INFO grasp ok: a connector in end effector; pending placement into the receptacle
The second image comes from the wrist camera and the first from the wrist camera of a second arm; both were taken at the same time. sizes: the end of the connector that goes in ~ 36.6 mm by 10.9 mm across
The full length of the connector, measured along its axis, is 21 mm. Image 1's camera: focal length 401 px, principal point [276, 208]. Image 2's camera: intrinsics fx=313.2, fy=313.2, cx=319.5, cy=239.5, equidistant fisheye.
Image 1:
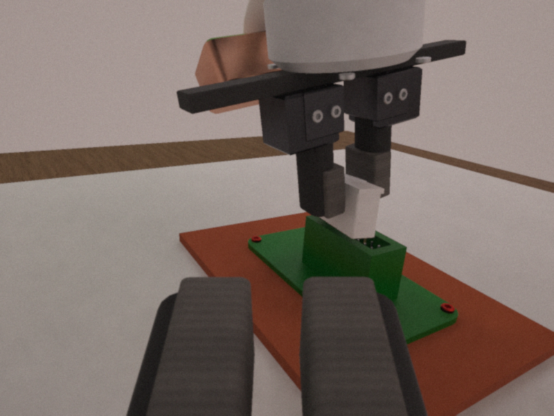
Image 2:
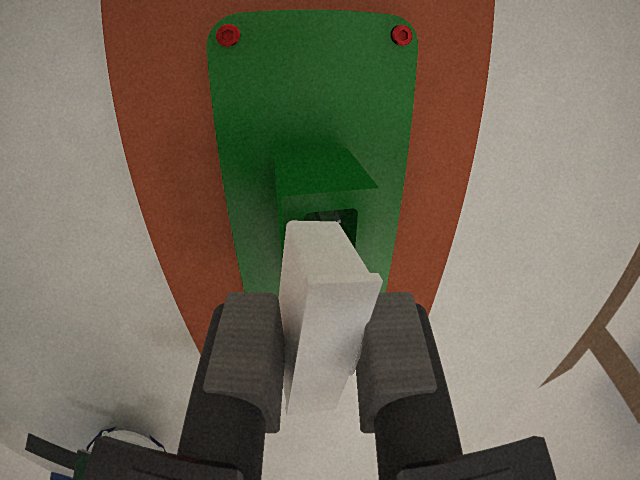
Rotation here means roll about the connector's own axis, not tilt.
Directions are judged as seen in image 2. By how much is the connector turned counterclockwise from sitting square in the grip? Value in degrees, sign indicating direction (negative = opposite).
-9
